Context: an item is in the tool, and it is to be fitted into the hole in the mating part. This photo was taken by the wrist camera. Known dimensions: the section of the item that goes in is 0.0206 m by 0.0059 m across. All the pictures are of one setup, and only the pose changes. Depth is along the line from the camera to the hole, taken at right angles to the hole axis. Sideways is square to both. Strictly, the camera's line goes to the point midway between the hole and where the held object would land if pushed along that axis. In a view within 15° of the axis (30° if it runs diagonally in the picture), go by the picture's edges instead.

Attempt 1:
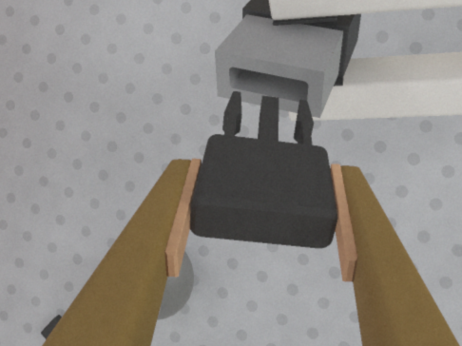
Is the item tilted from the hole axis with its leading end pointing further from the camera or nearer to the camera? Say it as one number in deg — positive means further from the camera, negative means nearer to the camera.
15
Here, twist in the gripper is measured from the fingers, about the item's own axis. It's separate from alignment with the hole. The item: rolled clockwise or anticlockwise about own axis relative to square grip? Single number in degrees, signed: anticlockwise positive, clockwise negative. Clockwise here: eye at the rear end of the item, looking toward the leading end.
-5
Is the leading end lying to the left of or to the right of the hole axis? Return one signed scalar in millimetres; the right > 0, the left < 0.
3
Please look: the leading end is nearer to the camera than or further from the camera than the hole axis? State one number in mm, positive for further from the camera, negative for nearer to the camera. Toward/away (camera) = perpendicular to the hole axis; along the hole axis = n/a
0
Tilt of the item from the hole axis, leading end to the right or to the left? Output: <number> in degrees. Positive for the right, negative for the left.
-12
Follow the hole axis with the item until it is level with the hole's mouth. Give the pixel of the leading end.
(277, 91)
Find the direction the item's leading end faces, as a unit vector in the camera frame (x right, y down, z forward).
[-0.02, -0.45, 0.89]

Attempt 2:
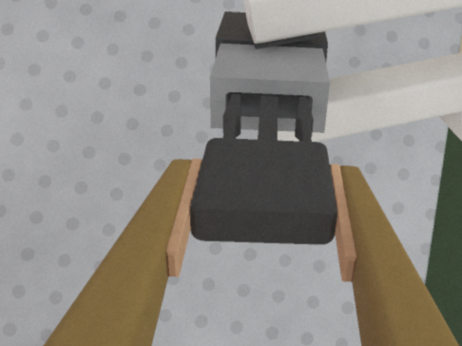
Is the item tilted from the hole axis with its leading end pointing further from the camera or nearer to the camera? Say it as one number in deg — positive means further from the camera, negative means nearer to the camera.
0
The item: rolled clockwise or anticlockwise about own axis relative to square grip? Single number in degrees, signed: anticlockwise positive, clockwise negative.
0
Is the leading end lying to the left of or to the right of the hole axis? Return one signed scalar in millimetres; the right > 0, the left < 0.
0
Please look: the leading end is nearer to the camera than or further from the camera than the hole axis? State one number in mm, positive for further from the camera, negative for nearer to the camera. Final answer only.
0
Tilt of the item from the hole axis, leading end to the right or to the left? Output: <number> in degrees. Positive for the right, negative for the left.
0
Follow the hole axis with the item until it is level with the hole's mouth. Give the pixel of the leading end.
(269, 105)
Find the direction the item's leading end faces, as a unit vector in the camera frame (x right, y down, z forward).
[-0.02, -0.45, 0.89]

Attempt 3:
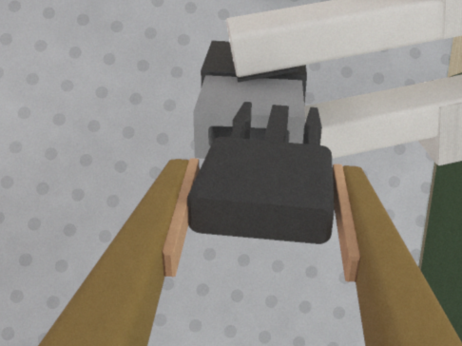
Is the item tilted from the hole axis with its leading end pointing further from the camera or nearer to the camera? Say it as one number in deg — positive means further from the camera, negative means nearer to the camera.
5
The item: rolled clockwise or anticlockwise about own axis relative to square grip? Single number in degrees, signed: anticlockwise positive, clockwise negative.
0
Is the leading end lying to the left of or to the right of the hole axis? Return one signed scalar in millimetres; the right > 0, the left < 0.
8
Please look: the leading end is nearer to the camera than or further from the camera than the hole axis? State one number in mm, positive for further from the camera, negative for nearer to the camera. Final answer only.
-10
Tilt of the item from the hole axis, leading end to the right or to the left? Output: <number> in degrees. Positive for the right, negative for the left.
5
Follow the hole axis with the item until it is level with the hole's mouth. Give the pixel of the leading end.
(280, 107)
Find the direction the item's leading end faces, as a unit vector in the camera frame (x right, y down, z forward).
[0.06, -0.37, 0.93]
